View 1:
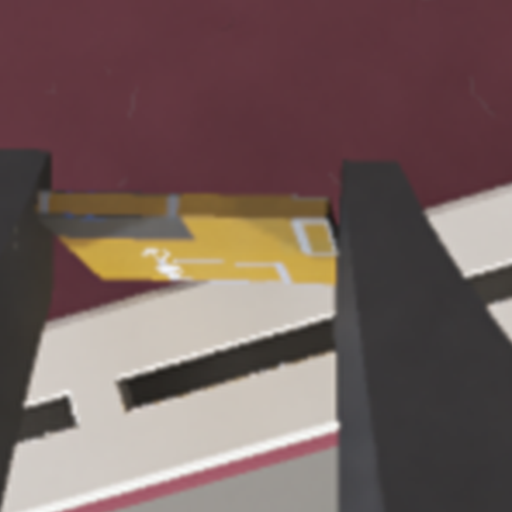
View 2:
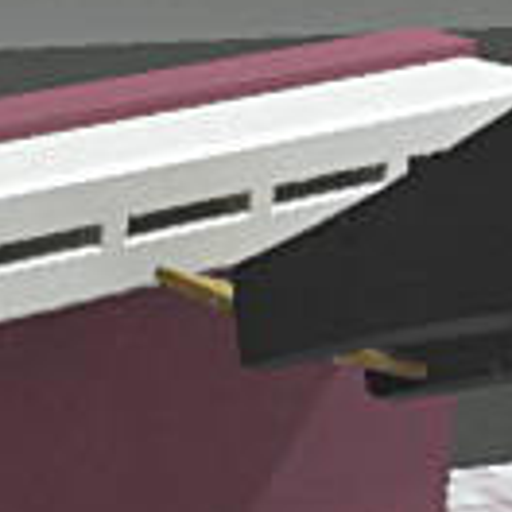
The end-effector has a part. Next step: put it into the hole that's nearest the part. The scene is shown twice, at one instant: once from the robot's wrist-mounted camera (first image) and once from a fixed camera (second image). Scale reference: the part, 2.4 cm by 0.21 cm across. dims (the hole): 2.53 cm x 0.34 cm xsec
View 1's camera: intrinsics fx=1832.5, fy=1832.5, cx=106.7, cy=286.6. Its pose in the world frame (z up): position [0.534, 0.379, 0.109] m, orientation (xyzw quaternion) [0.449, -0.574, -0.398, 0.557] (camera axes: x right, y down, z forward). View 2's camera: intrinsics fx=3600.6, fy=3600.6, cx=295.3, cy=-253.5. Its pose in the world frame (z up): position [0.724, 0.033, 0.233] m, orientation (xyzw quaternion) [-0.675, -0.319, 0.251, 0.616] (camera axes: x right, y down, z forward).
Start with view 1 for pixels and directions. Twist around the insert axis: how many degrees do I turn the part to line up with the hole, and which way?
19°, counterclockwise
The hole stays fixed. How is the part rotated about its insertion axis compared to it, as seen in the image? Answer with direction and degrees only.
clockwise 19 degrees
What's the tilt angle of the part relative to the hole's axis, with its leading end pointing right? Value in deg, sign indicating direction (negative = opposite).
5
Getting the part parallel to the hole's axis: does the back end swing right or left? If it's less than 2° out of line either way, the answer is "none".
right
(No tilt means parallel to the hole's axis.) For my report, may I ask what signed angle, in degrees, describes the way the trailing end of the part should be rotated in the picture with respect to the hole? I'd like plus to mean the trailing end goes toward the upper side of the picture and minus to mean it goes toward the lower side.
-7°
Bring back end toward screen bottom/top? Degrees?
Toward screen bottom, 7°
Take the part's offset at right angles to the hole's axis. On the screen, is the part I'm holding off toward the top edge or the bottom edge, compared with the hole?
top
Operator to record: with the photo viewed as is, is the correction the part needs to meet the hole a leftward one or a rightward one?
Rightward
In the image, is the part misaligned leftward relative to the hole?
Yes
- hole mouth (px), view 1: (242, 359)
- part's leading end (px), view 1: (223, 271)
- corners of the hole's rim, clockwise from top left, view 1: (115, 379), (360, 307), (370, 340), (125, 412)
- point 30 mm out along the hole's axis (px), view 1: (237, 359)
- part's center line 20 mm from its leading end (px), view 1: (198, 233)
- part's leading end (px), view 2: (202, 283)
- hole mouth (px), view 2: (190, 216)
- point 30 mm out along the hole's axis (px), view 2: (352, 260)
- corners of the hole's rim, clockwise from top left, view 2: (128, 217), (251, 191), (250, 214), (127, 241)
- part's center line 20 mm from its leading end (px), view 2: (312, 332)
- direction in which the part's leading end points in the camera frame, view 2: [-0.77, -0.25, 0.59]
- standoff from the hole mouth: 3.5 mm
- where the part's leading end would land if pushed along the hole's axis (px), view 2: (183, 278)
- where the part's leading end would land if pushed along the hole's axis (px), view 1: (224, 272)
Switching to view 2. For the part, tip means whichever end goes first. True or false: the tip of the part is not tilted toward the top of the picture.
False
